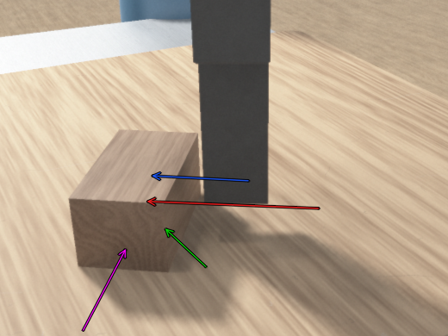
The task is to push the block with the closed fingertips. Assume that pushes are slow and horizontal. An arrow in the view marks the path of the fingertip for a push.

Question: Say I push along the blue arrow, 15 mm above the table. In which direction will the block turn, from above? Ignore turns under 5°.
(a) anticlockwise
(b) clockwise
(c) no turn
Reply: a
